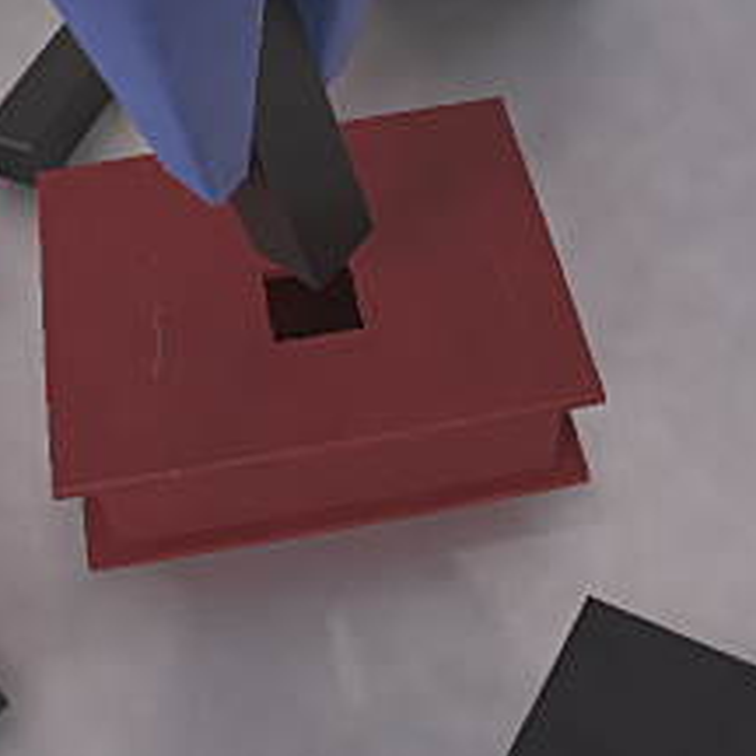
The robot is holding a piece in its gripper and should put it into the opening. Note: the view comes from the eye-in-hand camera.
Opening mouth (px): [312, 298]
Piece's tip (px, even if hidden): [315, 241]
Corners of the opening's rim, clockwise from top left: [261, 270], [349, 256], [365, 326], [274, 342]
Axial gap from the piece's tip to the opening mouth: 8.5 mm
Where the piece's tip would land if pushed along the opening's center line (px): [321, 295]
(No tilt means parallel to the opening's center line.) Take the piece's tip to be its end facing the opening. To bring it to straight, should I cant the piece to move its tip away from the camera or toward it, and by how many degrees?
Tip toward the camera, 6°
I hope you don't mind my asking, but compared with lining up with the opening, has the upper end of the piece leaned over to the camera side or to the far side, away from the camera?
Camera side
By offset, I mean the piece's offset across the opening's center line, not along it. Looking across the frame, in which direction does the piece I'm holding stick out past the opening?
To the right.
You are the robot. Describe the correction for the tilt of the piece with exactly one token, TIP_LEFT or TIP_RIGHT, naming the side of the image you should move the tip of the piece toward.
TIP_LEFT
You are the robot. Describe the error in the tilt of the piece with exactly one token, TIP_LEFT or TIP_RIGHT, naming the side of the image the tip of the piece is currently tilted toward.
TIP_RIGHT
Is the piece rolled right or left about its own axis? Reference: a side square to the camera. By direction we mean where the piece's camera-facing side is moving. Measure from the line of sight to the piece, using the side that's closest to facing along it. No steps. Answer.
Right
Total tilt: 11°
